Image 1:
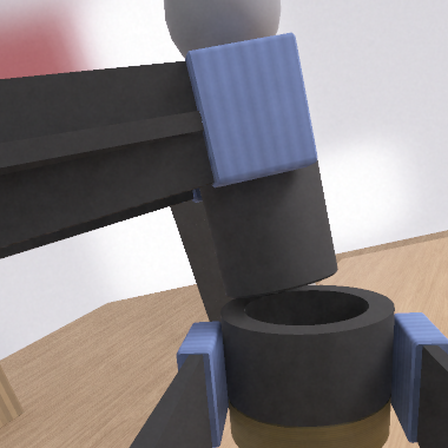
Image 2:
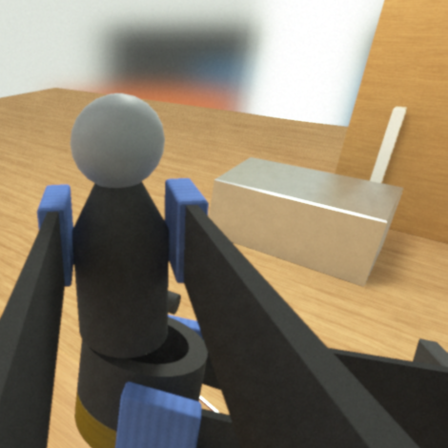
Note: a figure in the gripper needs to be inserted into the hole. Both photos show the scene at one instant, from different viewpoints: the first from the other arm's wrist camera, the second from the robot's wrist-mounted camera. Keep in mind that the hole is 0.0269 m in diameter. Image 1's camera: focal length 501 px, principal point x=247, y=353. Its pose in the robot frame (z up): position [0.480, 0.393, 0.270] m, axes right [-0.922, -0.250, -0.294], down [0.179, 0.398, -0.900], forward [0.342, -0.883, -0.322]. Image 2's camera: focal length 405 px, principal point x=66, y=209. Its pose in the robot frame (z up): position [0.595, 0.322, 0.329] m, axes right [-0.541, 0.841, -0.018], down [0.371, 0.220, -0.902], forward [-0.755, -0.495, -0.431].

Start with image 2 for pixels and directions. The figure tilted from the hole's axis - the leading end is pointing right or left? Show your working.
Leading end at x=122, y=329
50 mm back along its center line: x=117, y=164
If it were straight, that would be at x=143, y=160
The difference has a component of 23.7 px left
At about 3.88 px/mm, that's 23.7 / 3.88 = 6.1 mm
Its back end leans asin(6.1 / 50) = 7° that way, so its leading end points right
Answer: right

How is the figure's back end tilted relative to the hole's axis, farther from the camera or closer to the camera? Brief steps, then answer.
If it were straight, the figure would be seen about 61° from end-on
It's seen about 53° from end-on
Its back end leans 61 - 53 = 8° closer to the camera, so its leading end points farther from the camera
Answer: closer

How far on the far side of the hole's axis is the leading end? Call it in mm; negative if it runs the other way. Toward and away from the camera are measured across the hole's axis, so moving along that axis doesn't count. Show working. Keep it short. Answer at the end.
Image 2: leading end at x=122, y=329, hole at x=143, y=337
Image 1: leading end at x=281, y=283, hole at x=305, y=305
Let g be the gap along the axis, d the offset away from image 2's camera, and s the offset to the right in image 2
s ≈ -6.4 mm
In image 2 it looks 1.2 mm out along the axis: 0.87 g + 0.49 d + 0.01 s = 1.2
In image 1 it looks -5.3 mm across the axis (right is positive): 0.98 d + 0.18 s = -5.3
Solving: g = 3.8 mm, d = -4.2 mm
Answer: -4.2
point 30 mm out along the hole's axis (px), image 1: x=301, y=158
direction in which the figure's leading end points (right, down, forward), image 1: [0.23, 0.94, 0.25]
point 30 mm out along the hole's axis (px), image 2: x=156, y=243
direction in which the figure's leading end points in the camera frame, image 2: [0.07, 0.93, 0.35]
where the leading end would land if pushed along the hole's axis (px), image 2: x=121, y=340
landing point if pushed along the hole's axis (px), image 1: x=282, y=300
